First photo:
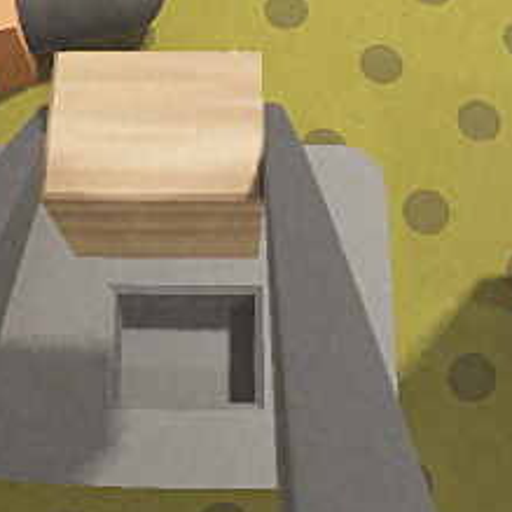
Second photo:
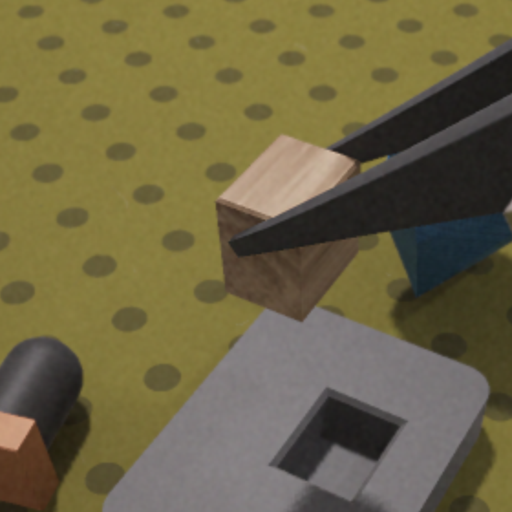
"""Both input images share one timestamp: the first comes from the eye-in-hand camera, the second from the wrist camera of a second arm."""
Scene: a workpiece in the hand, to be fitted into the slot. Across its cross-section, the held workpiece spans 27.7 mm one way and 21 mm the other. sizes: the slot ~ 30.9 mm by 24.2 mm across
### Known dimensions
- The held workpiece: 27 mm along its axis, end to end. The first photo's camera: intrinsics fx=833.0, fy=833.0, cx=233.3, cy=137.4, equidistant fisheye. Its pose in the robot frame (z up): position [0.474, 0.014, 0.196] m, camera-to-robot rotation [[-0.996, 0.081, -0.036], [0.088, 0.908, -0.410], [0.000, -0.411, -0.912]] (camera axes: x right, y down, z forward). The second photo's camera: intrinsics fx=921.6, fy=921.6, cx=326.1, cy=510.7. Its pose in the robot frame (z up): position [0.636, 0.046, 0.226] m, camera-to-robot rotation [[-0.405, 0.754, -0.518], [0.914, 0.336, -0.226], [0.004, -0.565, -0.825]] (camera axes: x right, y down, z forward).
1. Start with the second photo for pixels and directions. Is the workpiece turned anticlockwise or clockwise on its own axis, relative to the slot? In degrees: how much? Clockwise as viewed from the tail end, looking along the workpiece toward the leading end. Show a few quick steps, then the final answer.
Across its leading end, its midline runs from [258, 261] to [328, 288]
Matched to the slot, that would run from [258, 261] to [328, 288]
So it's rolled about 0°
Answer: 0 degrees

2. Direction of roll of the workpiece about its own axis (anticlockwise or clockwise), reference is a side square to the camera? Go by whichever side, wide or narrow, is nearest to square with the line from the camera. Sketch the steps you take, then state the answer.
Across its leading end, its midline runs from [258, 261] to [328, 288]
Square to the camera, that would run from [252, 275] to [333, 273]
So it's rolled about 31° clockwise
Answer: clockwise

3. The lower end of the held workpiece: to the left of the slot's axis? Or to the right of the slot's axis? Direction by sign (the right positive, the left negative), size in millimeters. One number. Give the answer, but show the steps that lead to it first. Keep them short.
Leading end at [293, 274], slot at [339, 442]
Gap along the axis ≈ 56.1 mm
Pushed straight in, it lands at [298, 423]
Its miss has a component of 41.3 px to the left
Scale that way ≈ 3.44 px/mm
Offset = 41.3 / 3.44 = 12.0 mm
Answer: -12.0

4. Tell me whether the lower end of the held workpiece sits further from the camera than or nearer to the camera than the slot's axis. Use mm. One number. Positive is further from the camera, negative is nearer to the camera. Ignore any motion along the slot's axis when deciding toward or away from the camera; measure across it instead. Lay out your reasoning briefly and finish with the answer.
Leading end at [293, 274], slot at [339, 442]
Gap along the axis ≈ 56.1 mm
Pushed straight in, it lands at [298, 423]
Its miss has a component of 19.9 px further from the camera
Scale that way ≈ 2.67 px/mm
Offset = 19.9 / 2.67 = 7.5 mm
Answer: +7.5
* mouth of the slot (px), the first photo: [183, 346]
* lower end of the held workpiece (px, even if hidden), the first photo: [168, 195]
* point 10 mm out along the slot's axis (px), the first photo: [180, 338]
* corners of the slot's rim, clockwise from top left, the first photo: [114, 291], [255, 292], [256, 402], [110, 400]
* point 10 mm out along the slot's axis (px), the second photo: [340, 420]
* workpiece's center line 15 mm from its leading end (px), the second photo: [291, 223]
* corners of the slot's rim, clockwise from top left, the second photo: [328, 392], [400, 422], [351, 497], [276, 463]
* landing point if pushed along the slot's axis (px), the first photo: [187, 283]

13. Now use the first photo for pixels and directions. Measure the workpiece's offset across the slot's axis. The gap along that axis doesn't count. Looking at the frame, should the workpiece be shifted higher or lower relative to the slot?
Lower
